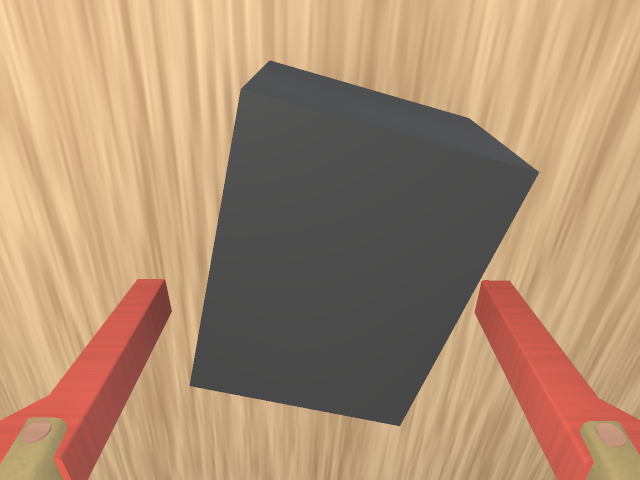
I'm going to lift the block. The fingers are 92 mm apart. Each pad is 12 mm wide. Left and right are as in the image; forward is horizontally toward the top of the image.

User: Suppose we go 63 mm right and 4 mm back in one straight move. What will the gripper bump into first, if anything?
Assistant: The block
